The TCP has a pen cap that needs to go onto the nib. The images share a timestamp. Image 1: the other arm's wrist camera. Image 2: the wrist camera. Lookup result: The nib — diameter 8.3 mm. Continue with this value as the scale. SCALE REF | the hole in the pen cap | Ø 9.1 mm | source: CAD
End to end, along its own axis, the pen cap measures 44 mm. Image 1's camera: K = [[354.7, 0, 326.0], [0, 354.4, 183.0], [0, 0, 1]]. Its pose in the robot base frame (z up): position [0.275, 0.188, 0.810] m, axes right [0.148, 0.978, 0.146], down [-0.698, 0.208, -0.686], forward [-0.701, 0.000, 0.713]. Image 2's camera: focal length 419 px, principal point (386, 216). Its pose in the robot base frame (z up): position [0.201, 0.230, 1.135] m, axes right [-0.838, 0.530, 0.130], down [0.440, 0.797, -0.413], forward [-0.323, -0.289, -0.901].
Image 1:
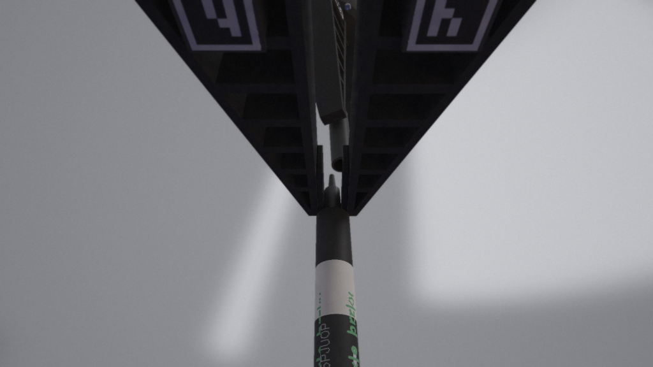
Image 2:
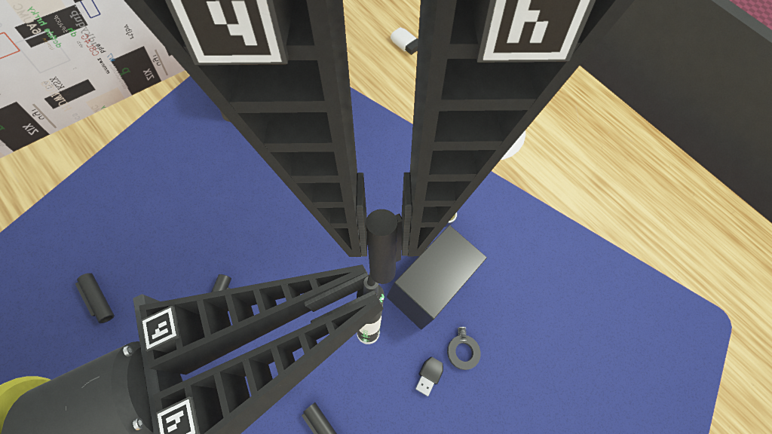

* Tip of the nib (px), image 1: (331, 175)
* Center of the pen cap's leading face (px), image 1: (342, 165)
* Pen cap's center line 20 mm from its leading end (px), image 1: (340, 140)
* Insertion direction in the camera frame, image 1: [0.01, 0.70, -0.71]
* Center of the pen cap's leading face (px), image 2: (382, 272)
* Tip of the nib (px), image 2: (371, 273)
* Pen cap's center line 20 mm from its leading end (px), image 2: (382, 251)
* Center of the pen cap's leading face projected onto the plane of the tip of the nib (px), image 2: (381, 281)
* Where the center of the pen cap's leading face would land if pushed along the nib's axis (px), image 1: (343, 179)

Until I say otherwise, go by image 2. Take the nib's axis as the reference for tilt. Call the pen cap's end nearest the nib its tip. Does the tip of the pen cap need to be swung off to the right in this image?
No.

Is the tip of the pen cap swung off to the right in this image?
Yes.

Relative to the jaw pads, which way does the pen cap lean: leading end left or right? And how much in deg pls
0°

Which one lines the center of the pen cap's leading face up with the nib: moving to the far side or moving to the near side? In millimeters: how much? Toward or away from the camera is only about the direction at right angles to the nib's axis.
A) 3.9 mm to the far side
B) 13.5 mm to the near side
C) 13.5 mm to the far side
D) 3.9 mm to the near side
A

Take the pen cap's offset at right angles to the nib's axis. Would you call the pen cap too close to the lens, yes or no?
Yes

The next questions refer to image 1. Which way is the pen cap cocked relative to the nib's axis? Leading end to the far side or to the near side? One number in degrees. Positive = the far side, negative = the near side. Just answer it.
3

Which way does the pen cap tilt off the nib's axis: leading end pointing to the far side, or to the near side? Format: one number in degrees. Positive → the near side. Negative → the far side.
-3
